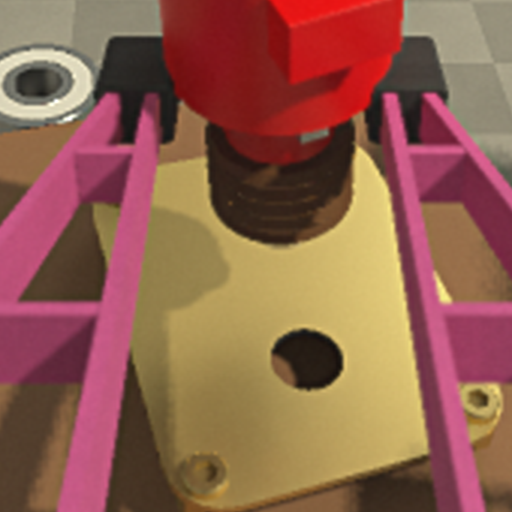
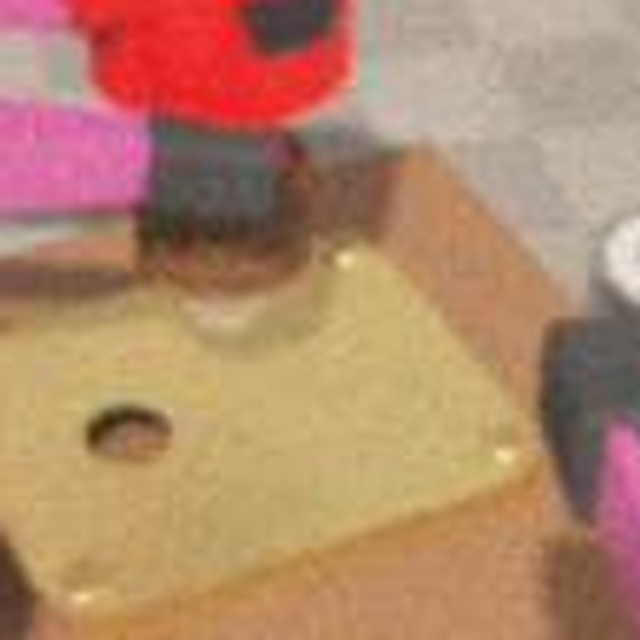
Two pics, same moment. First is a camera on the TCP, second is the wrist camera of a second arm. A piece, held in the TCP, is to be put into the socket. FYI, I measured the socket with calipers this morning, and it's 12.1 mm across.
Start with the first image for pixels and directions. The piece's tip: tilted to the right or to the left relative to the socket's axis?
right
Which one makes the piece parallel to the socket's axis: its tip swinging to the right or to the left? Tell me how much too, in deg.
5° left
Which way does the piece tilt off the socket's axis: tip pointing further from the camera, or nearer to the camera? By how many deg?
2° further
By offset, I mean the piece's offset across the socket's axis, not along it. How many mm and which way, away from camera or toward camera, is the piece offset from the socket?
12.7 mm away from the camera.
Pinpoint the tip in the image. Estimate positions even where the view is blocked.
(282, 231)
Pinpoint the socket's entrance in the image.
(307, 359)
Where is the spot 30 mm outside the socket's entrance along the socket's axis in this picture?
(324, 234)
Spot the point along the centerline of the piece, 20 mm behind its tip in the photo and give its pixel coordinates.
(280, 144)
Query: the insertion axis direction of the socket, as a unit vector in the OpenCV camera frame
[-0.06, 0.78, 0.63]
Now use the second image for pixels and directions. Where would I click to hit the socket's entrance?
(127, 434)
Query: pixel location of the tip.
(224, 313)
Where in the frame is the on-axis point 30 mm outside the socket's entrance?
(125, 259)
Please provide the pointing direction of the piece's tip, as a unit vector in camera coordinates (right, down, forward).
[0.04, 0.80, 0.60]
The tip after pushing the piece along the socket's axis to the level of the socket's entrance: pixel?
(222, 402)
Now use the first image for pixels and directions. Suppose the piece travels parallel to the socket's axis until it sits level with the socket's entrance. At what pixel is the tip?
(275, 293)
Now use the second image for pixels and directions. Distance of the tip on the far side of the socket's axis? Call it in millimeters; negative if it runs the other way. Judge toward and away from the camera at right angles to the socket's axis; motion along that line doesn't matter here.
6.6
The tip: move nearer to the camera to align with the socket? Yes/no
yes
